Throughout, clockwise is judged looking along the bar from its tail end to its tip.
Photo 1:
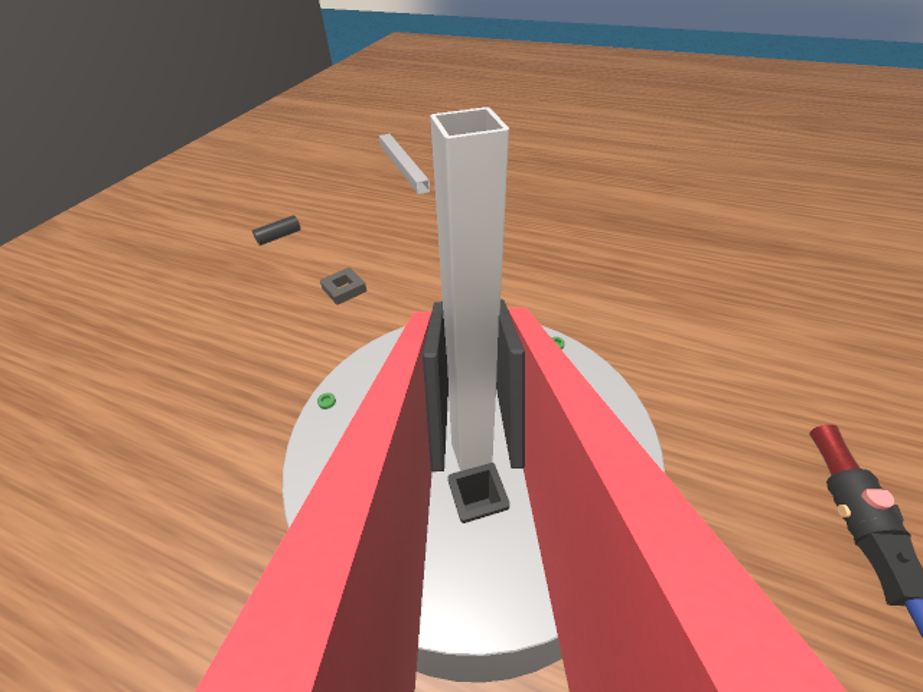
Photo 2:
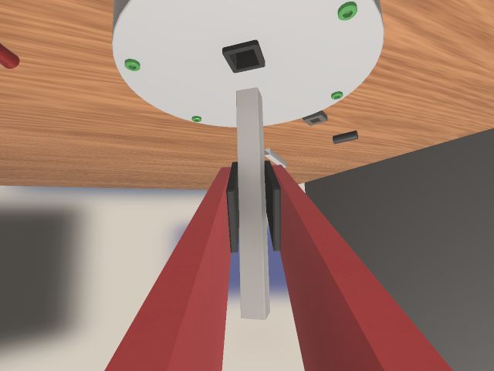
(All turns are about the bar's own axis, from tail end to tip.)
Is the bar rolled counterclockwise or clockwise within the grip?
Counterclockwise

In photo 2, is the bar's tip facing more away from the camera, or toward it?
Away
